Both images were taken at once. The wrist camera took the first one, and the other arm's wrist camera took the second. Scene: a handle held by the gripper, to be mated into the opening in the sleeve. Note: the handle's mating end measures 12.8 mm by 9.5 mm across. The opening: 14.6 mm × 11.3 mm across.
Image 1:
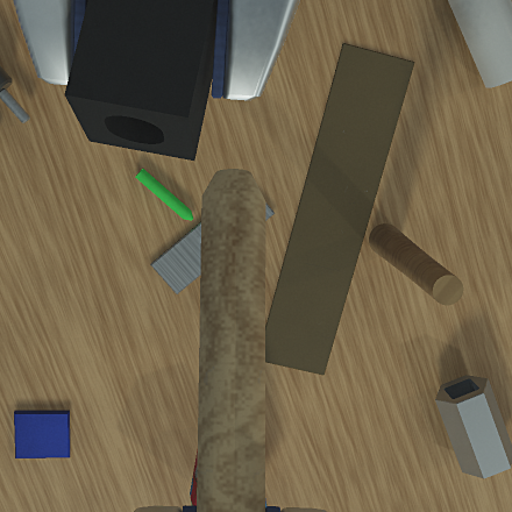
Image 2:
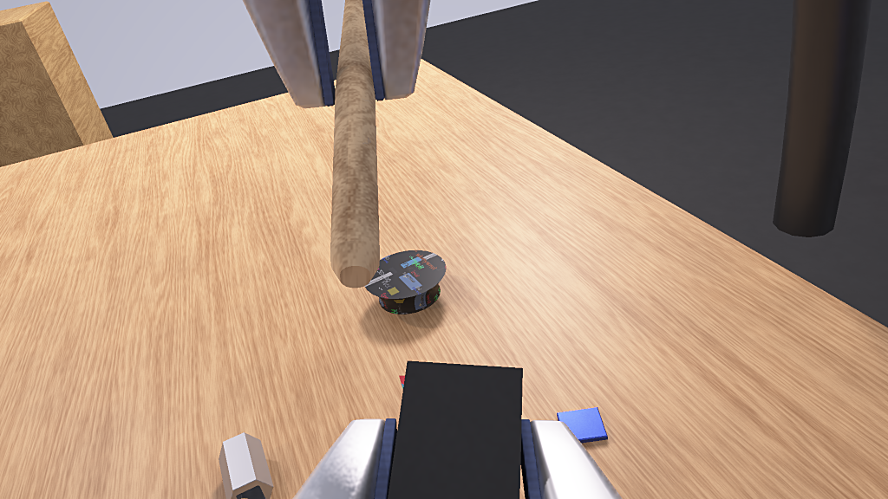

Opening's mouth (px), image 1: [134, 130]
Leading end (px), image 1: [234, 175]
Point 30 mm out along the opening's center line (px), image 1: [99, 283]
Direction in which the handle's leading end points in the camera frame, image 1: [0.01, -0.98, 0.19]
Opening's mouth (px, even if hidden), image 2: [466, 389]
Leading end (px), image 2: [355, 277]
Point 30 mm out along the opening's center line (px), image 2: [476, 269]
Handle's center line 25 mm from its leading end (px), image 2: [355, 181]
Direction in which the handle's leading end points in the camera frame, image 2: [0.09, 0.80, -0.59]
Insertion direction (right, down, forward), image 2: [-0.10, 0.82, -0.57]
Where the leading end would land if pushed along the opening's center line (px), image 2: [343, 332]
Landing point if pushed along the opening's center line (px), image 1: [248, 106]
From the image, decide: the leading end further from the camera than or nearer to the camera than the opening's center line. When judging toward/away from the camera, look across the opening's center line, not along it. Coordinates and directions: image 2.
Nearer
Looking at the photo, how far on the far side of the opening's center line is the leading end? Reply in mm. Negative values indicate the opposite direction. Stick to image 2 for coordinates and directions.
-19.6
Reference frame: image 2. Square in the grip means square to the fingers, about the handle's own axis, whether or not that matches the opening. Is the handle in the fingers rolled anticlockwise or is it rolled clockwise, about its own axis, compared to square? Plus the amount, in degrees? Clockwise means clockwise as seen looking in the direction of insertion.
10° anticlockwise
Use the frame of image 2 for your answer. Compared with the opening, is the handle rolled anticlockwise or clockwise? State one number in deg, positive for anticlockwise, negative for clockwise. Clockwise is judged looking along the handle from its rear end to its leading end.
+10
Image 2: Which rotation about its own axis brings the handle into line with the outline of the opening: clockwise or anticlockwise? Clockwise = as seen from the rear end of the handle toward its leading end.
Clockwise
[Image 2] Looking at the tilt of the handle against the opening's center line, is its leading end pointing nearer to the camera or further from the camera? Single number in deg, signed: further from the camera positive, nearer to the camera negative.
-3
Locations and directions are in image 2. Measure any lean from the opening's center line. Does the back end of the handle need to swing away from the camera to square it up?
No
